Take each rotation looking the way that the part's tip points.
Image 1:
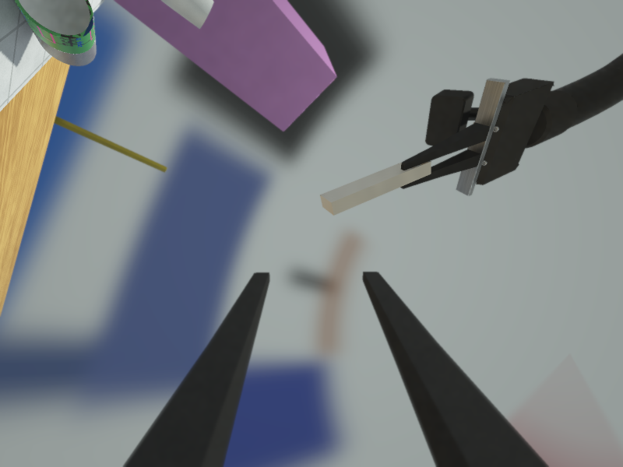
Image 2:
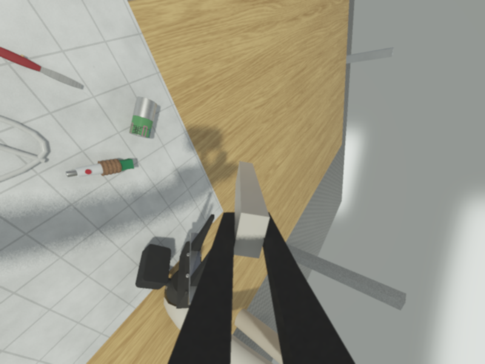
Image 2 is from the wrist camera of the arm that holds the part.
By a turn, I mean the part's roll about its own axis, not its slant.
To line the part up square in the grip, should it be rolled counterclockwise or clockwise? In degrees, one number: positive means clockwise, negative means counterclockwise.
-10.3
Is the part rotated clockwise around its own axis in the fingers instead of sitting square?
yes
